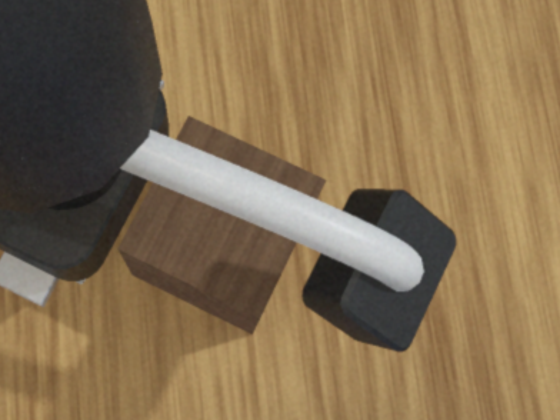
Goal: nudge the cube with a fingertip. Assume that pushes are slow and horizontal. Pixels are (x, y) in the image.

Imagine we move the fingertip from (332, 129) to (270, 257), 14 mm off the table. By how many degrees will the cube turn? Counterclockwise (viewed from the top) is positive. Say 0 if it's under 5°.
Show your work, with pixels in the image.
In the image, it goes mostly down.
The center of mass is at (222, 231). Projected to the push's height, it's at (221, 239).
The push's line passes right of the center of mass.
Pushing down, right of the center of mass, turns it clockwise.
Answer: -35
